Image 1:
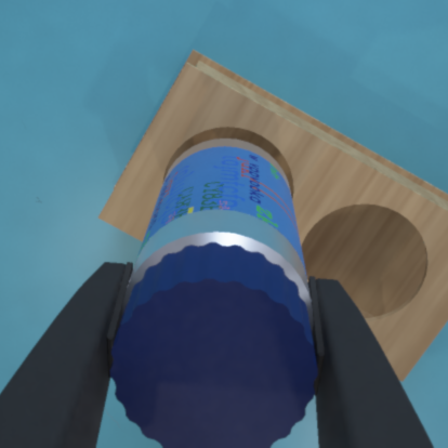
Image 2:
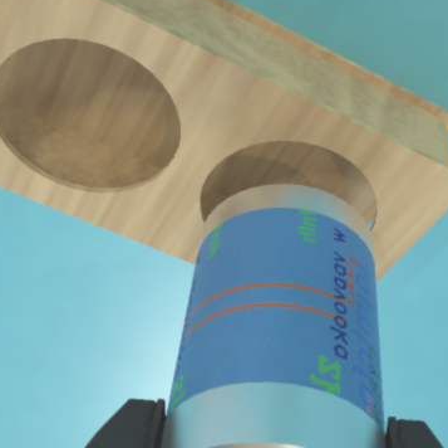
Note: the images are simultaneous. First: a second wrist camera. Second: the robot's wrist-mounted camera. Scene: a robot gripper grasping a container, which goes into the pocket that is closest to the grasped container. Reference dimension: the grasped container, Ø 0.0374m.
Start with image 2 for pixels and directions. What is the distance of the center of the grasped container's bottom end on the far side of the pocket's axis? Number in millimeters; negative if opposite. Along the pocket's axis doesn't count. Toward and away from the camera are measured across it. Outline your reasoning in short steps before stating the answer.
Image 2: leading end at [287, 241], pocket at [287, 210]
Image 1: leading end at [226, 197], pocket at [227, 189]
Let g be the gap along the axis, d the offset away from image 2's camera, and s the offset to the right in image 2
s ≈ 0.4 mm
In image 2 it looks 6.7 mm out along the axis: 0.7 g + 0.72 d = 6.7
In image 1 it looks 2.2 mm out along the axis: 0.41 g - 0.91 d - 0.01 s = 2.2
Solving: g = 8.2 mm, d = 1.3 mm
Answer: +1.3

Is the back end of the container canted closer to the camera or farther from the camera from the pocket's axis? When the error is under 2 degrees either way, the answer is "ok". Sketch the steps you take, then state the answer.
Leading end at [287, 241]
30 mm back along its center line: [279, 359]
If it were straight, that would be at [279, 359]
The difference has a component of 0.3 px farther from the camera
At about 3.19 px/mm, that's 0.3 / 3.19 = 0.1 mm
Its back end leans asin(0.1 / 30) = 0° that way
Answer: ok
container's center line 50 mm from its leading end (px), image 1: [218, 300]
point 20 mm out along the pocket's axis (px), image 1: [226, 220]
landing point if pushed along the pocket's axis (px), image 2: [289, 214]
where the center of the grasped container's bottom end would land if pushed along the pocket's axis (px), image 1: [226, 185]

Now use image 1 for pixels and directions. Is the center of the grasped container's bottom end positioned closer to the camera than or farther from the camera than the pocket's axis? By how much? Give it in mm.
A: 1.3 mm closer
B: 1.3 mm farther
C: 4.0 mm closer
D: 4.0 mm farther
A

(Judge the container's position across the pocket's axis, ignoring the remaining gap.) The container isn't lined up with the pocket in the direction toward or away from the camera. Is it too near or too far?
Too near
